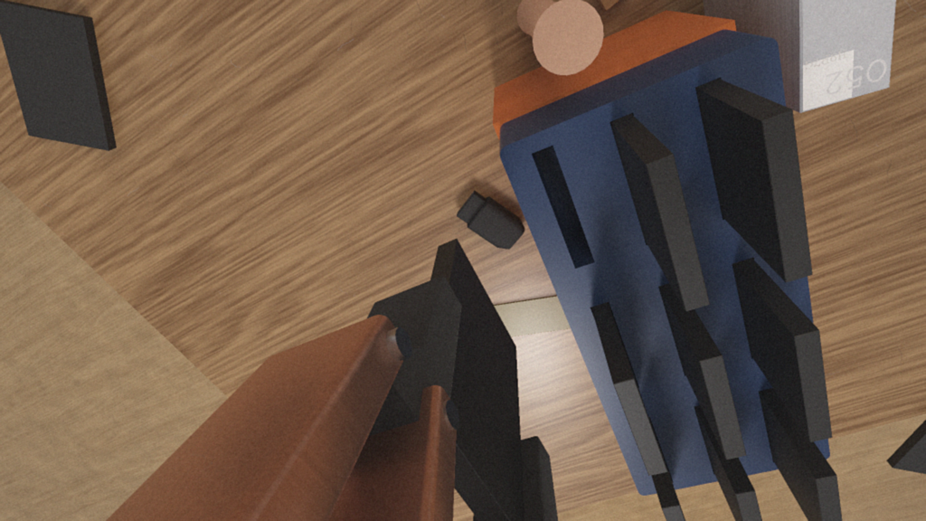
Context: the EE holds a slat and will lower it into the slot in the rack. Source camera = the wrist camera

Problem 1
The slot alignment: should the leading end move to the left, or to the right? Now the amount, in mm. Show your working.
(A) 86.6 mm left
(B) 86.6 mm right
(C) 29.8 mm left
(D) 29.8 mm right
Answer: Leading end at x=479, y=298, slot at x=564, y=210
Gap along the axis ≈ 23.0 mm
Pushed straight in, it lands at x=481, y=262
Its miss has a component of 87.3 px to the left
Scale that way ≈ 2.93 px/mm
Offset = 87.3 / 2.93 = 29.8 mm
=> D

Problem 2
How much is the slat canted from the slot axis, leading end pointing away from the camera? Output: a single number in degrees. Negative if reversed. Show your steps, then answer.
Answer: If it were straight, the slat would be seen about 34° from end-on
It's seen about 34° from end-on
Its tail end leans 34 - 34 = 0°
=> 0

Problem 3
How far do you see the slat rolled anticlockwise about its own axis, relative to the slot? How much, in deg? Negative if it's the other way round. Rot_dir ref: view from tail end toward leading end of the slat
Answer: 2

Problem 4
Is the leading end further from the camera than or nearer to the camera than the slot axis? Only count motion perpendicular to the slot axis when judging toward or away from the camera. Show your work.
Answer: Leading end at x=479, y=298, slot at x=564, y=210
Gap along the axis ≈ 23.0 mm
Pushed straight in, it lands at x=481, y=262
Its miss has a component of 43.7 px further from the camera
Scale that way ≈ 2.6 px/mm
Offset = 43.7 / 2.6 = 16.8 mm
=> Further
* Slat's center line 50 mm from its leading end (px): x=471, y=420
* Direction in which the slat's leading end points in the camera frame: [0.07, -0.50, 0.86]
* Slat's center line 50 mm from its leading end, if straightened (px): x=471, y=420
